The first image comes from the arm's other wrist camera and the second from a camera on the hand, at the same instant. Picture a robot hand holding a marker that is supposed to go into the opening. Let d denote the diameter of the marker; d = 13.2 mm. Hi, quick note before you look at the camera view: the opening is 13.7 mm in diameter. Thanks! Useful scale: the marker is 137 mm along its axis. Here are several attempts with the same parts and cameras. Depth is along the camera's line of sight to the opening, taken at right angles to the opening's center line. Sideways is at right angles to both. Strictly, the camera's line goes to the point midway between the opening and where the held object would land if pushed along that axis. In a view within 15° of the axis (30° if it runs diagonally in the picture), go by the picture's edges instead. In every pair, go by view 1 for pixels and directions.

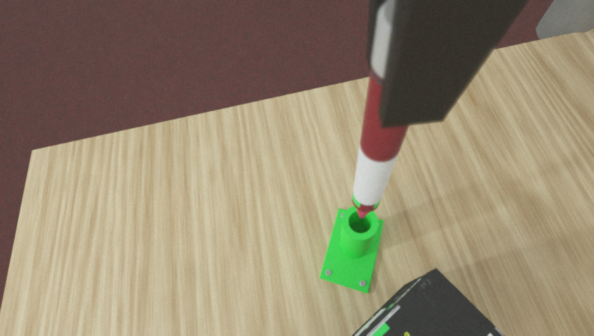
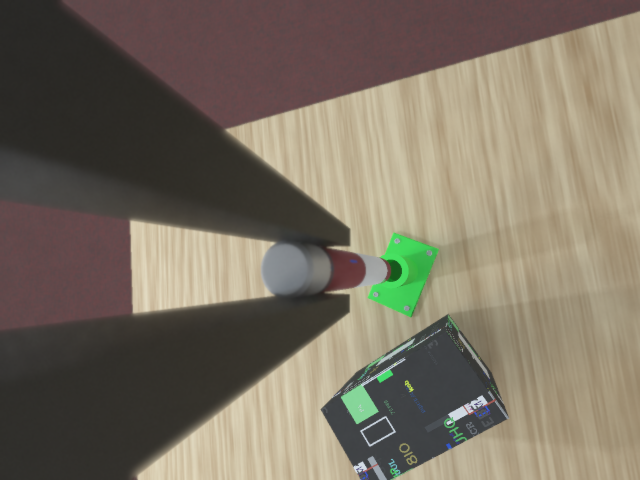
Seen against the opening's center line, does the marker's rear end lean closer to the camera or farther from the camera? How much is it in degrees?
0°

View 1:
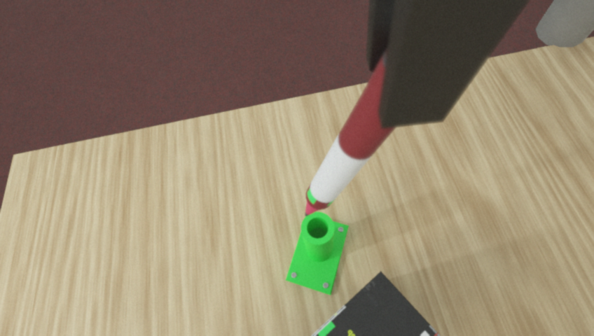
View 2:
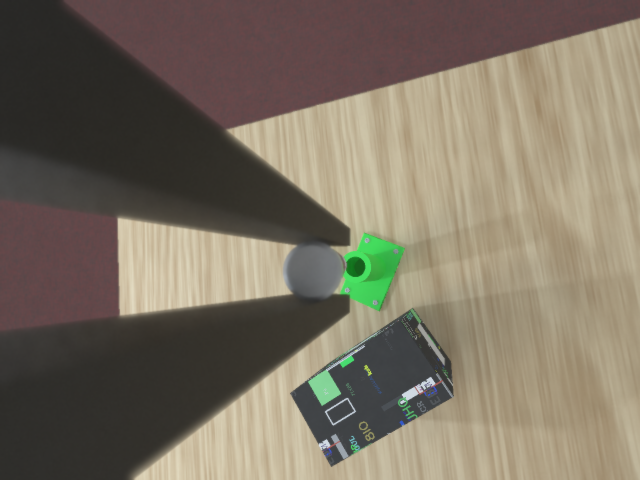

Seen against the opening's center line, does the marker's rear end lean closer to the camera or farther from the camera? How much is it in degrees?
closer, 3°

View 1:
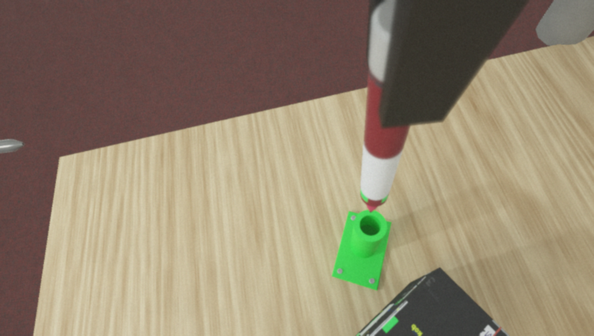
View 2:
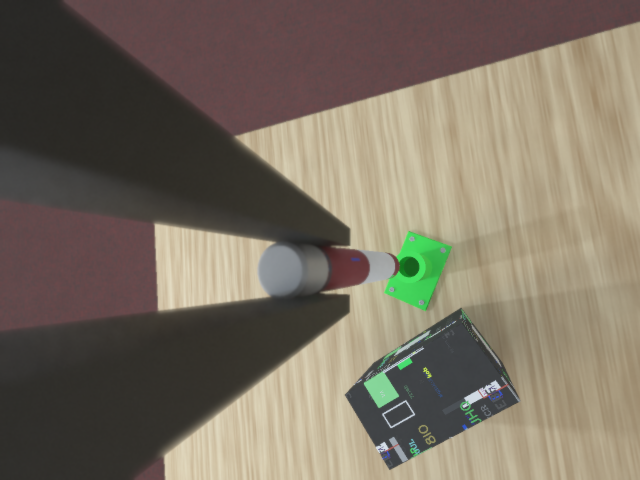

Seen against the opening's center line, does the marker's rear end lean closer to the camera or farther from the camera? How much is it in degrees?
closer, 2°

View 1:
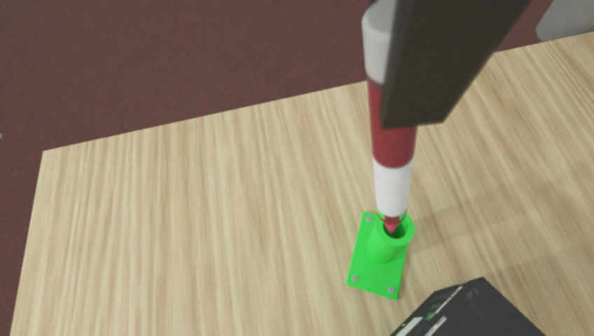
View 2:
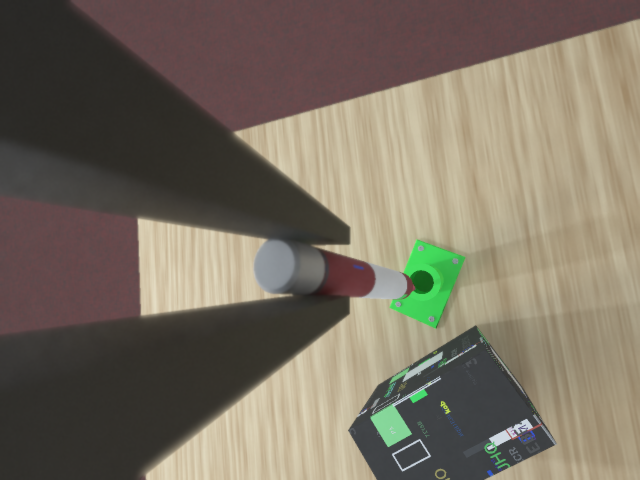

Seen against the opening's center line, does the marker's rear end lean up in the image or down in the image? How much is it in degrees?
up, 4°
